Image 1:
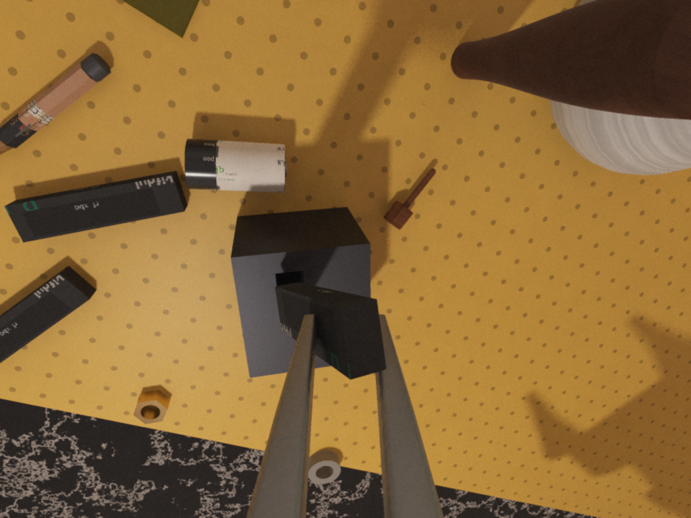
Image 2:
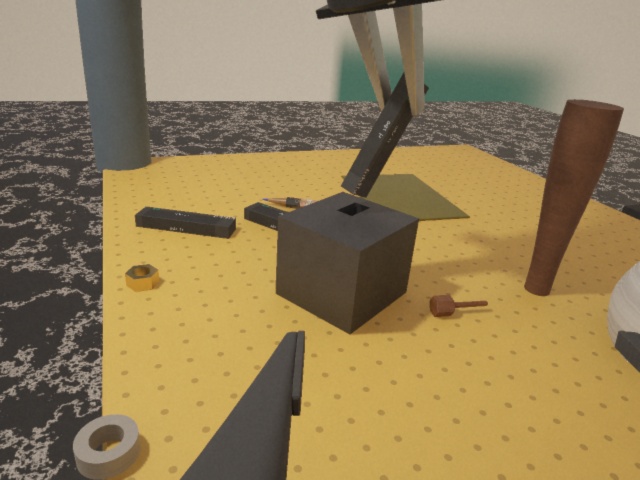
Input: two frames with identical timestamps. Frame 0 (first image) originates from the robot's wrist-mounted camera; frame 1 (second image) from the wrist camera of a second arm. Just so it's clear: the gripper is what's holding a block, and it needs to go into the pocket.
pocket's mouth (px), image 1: [291, 292]
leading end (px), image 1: [289, 305]
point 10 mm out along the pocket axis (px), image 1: [292, 302]
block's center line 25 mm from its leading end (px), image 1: [304, 312]
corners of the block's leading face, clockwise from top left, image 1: [274, 286], [298, 282], [304, 324], [281, 330]
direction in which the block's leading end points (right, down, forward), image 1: [-0.37, 0.00, 0.93]
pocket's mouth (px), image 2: [353, 209]
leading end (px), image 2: [353, 192]
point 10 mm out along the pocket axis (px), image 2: [355, 195]
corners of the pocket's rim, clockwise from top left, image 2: [336, 210], [355, 202], [370, 207], [351, 216]
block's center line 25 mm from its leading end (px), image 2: [371, 160]
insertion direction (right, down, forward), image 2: [-0.08, 0.90, 0.43]
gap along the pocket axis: 12 mm
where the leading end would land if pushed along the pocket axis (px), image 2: [351, 208]
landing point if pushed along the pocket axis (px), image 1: [288, 293]
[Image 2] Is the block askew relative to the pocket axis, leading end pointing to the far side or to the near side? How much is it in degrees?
12 degrees to the near side
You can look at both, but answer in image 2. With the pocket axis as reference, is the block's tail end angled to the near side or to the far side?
far side
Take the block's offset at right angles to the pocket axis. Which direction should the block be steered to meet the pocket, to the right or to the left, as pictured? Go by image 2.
It should be steered to the right.
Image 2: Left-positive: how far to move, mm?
-1 mm
